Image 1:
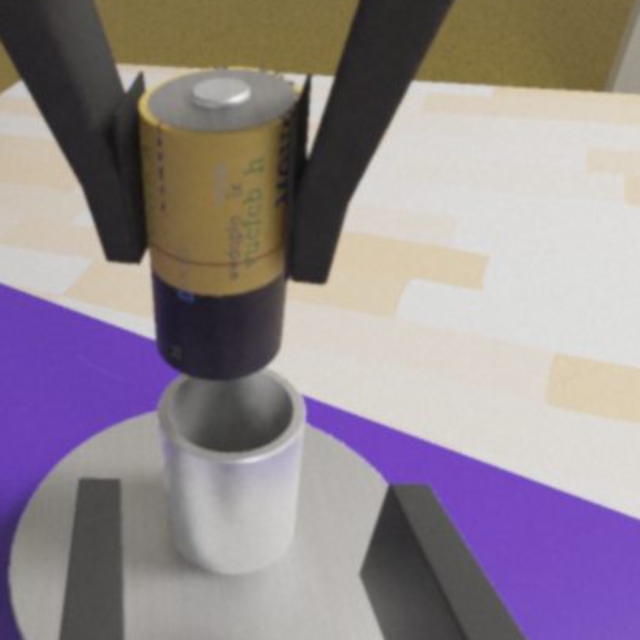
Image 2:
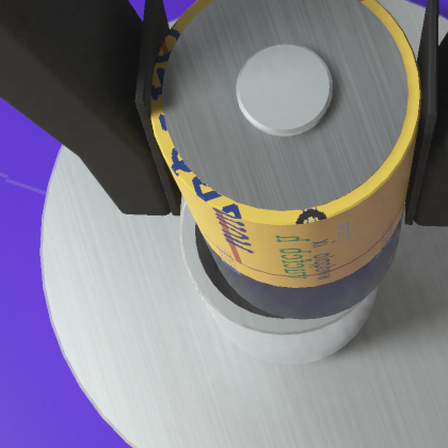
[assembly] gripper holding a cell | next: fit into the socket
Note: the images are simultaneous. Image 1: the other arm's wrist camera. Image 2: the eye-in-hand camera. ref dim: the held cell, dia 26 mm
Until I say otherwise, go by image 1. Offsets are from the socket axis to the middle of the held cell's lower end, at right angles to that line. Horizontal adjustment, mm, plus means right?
2.4 mm

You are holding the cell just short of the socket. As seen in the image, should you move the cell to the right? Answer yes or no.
Yes

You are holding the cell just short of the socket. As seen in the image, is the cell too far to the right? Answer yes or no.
No

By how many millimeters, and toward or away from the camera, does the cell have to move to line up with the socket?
3.8 mm toward the camera.

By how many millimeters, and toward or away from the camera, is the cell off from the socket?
3.8 mm away from the camera.

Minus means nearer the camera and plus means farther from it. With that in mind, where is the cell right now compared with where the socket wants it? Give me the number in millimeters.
+3.8 mm

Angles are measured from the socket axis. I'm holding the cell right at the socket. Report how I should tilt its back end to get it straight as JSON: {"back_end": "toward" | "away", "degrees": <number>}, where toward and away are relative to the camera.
{"back_end": "away", "degrees": 2.0}

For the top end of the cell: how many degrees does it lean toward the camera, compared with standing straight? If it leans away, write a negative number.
+2.0°

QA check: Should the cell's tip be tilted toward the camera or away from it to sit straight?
The tip should be tilted 2.0° toward the camera.
